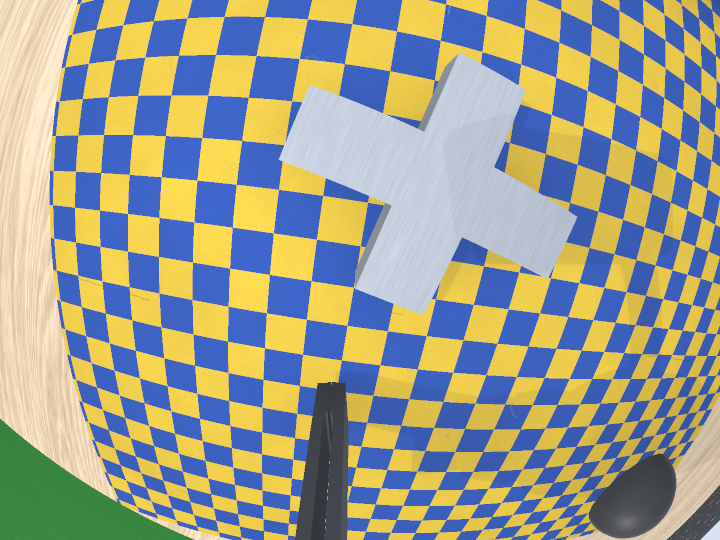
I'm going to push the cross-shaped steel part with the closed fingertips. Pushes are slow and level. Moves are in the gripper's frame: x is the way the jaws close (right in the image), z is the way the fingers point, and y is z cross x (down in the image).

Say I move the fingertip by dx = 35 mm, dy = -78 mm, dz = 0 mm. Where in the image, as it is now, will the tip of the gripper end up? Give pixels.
(443, 166)

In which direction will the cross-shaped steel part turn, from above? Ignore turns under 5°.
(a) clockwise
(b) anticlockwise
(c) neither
c
